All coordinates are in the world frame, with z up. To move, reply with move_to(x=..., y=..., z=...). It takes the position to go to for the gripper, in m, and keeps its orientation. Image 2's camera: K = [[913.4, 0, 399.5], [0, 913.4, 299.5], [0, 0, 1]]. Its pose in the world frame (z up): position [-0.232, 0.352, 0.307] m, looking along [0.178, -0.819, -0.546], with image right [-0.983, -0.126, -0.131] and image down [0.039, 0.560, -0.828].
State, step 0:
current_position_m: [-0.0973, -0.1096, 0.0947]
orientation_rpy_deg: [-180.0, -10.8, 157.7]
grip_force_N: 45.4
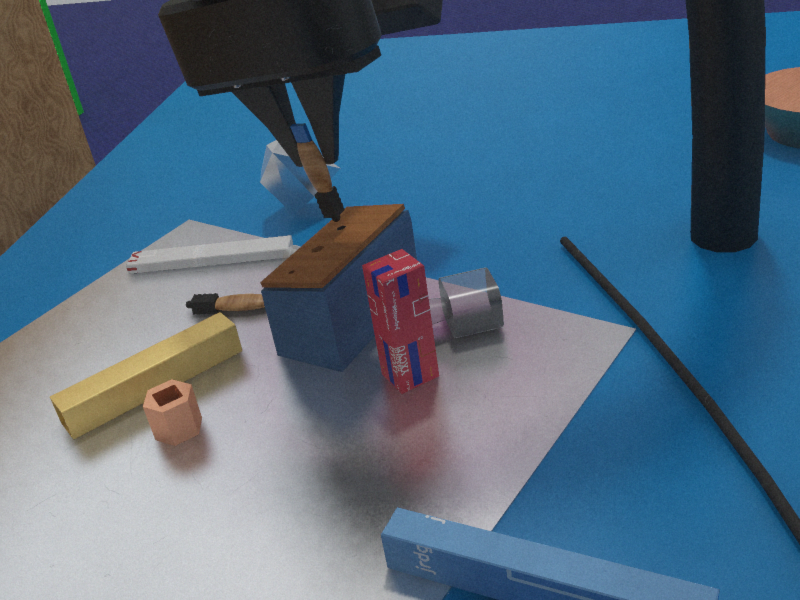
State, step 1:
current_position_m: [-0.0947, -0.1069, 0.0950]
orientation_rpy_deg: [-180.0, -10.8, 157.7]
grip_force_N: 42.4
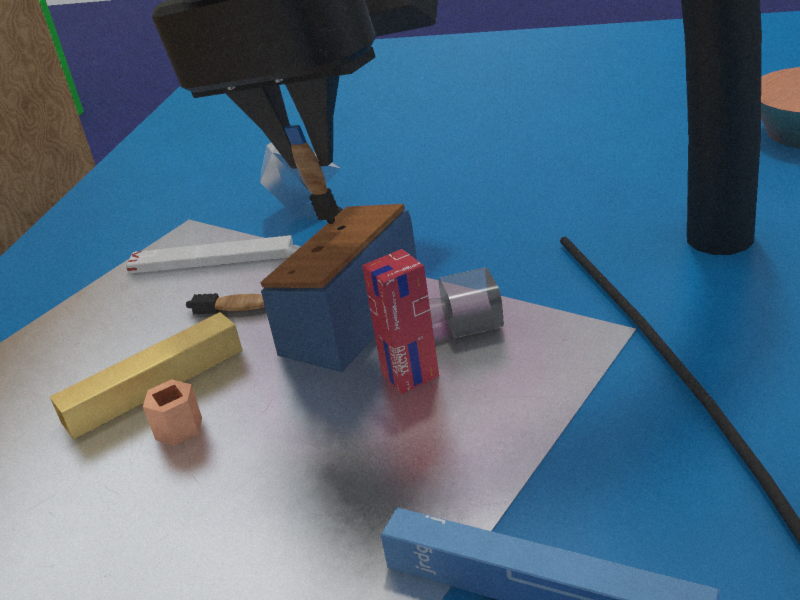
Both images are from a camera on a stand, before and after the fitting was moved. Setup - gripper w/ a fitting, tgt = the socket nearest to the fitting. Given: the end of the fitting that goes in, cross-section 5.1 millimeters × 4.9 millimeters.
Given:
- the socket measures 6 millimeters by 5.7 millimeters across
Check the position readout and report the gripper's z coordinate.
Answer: 0.0950 m
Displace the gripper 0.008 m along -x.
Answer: move_to(x=-0.1027, y=-0.1069, z=0.0950)
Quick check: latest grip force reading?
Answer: 42.4 N
